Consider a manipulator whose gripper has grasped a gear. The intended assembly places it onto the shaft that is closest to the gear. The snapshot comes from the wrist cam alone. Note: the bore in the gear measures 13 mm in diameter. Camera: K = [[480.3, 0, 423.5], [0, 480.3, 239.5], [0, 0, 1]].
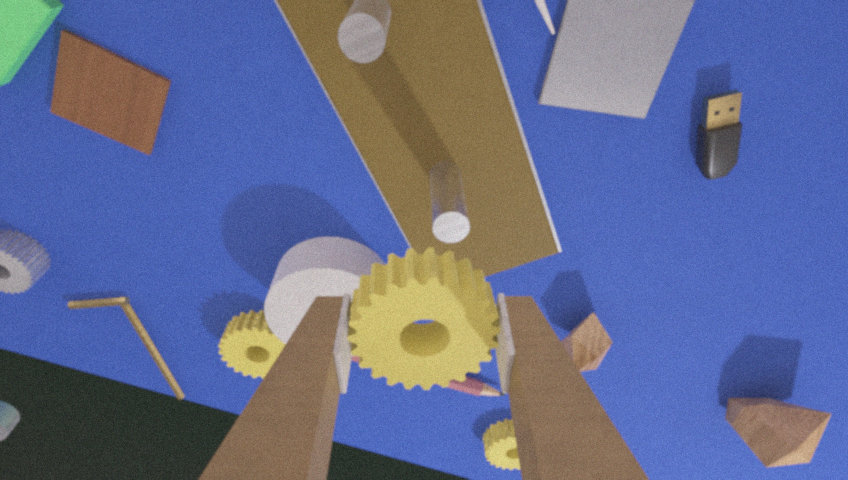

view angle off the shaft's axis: 34 deg
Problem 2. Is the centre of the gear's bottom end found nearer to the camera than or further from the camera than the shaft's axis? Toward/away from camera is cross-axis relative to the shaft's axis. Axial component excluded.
nearer
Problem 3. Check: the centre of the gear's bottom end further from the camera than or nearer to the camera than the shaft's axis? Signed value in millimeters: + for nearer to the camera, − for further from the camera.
+1.7
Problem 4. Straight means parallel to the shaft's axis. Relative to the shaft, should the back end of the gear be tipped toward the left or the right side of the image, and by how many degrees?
Toward the left side, 2 degrees
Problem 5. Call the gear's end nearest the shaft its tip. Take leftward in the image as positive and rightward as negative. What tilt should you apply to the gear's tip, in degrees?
-2°
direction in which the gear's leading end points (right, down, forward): [-0.05, -0.54, 0.84]
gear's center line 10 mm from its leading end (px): (424, 331)
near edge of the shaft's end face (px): (450, 212)
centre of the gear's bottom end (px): (422, 306)
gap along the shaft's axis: 39.8 mm
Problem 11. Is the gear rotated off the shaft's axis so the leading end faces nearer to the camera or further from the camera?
further
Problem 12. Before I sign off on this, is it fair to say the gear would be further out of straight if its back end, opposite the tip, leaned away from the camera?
No
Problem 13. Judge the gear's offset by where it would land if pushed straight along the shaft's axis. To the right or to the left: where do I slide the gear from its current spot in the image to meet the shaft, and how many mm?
To the right, 10.3 mm
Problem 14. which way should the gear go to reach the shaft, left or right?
right
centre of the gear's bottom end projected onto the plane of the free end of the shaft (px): (420, 225)
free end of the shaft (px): (451, 227)
